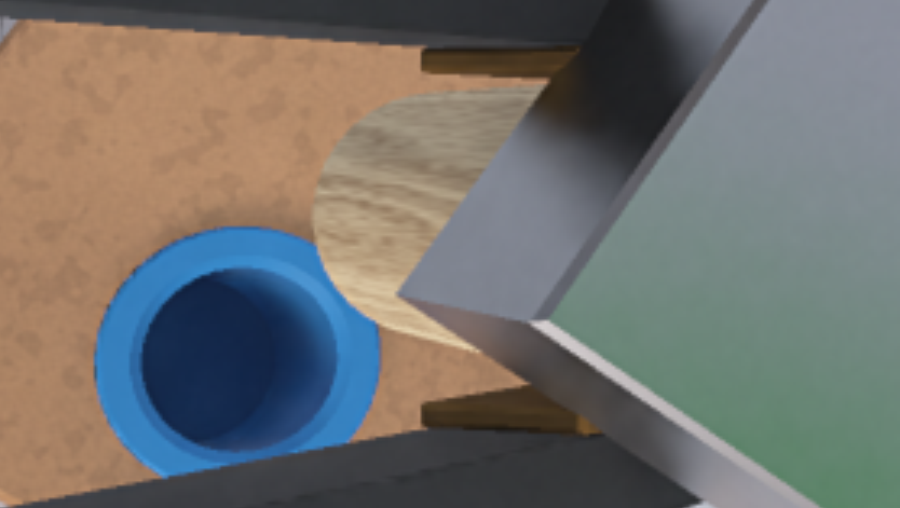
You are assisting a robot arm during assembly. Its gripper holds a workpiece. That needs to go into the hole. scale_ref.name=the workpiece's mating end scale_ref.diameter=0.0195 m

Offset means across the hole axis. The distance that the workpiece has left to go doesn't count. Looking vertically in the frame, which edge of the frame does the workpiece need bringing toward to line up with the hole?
The bottom edge
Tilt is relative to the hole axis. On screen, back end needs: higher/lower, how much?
Higher, 4.7°
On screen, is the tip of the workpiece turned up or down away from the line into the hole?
up
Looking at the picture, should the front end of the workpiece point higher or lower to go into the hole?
lower
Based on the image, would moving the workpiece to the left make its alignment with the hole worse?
Yes
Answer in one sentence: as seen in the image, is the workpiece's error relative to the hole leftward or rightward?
Its error is leftward.
